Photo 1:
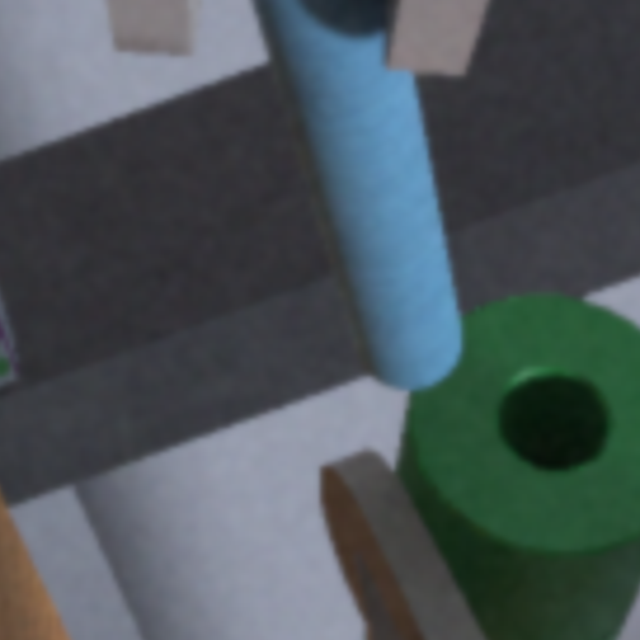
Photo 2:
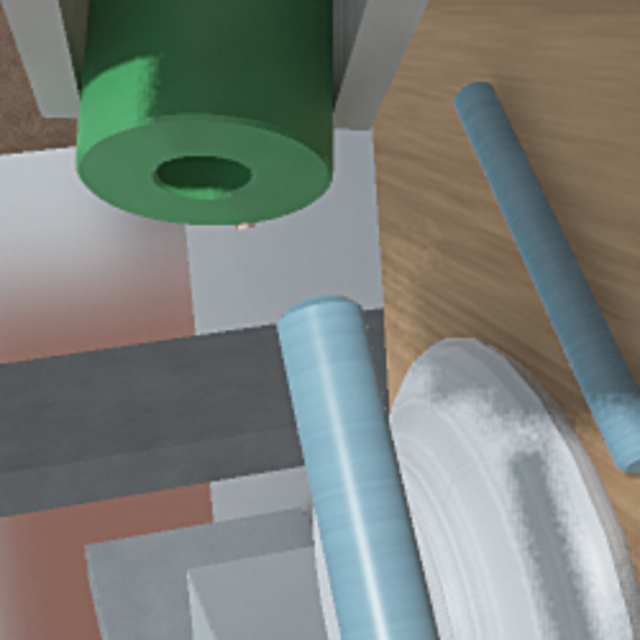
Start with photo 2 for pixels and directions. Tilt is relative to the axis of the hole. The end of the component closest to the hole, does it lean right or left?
It leans left.
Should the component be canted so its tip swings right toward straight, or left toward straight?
Right
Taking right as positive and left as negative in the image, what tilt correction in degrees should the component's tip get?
12°
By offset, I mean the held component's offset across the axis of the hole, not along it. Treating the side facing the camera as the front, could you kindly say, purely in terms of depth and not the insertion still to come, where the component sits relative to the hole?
Behind it
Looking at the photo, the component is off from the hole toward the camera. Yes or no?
No
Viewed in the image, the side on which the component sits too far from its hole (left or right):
Right
